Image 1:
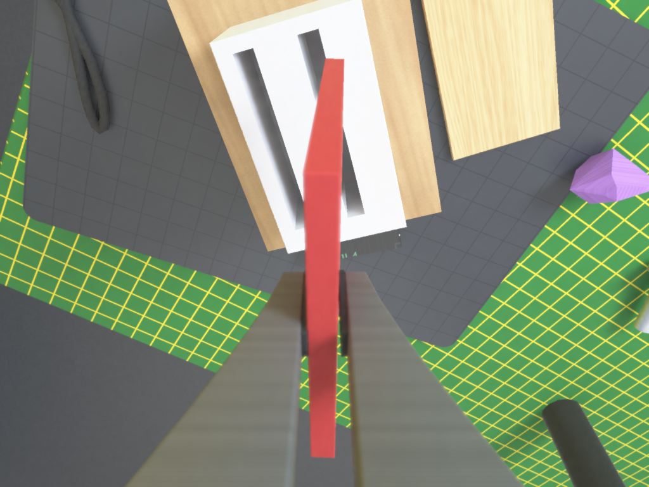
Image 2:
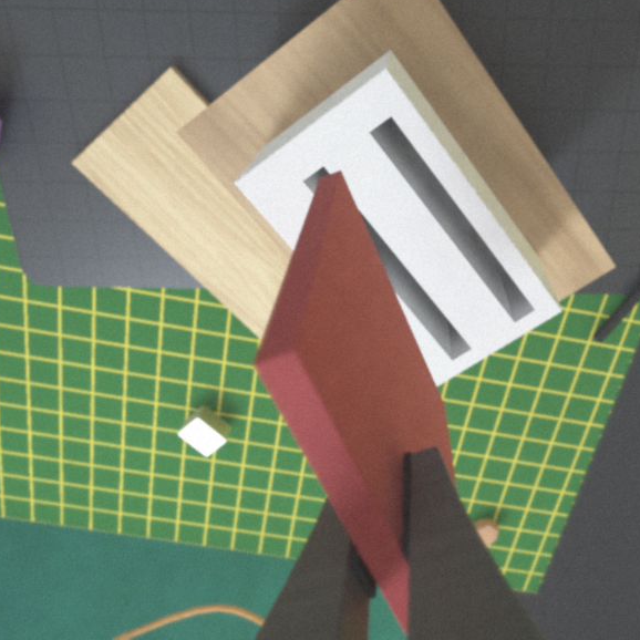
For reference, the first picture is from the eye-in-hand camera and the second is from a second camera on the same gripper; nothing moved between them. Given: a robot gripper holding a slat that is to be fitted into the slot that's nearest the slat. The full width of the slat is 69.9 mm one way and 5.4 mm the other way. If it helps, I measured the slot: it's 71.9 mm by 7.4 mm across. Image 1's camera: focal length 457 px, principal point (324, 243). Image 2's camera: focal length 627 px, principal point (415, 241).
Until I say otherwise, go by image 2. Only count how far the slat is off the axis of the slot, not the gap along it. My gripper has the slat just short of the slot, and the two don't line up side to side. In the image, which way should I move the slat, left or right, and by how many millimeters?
Right, 1 mm
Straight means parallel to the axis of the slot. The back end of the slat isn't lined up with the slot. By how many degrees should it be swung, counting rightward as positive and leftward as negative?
-2°
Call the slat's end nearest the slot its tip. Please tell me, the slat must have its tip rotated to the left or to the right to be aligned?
To the right.
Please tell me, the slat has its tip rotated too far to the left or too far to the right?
Too far to the left.
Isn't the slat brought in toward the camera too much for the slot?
Yes
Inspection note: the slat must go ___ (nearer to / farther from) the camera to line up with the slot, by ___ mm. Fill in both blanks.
Farther from, 4 mm
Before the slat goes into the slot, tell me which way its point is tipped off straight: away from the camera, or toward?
Away
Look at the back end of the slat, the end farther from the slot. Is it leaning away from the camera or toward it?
Toward it
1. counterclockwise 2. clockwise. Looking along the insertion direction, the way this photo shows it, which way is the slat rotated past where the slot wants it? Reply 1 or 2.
2
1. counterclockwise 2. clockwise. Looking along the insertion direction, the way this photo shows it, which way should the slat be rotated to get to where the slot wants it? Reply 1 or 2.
1
